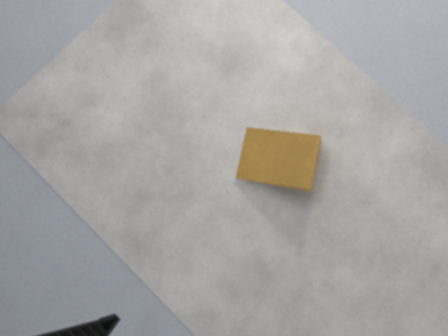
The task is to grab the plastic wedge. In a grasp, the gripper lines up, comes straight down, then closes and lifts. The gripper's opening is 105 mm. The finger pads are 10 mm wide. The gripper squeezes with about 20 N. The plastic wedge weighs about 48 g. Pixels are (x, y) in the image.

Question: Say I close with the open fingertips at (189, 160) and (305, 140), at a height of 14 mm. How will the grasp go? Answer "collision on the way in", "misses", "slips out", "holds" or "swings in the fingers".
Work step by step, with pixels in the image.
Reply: Way in: a finger hits the plastic wedge at (309, 143).
Answer: collision on the way in
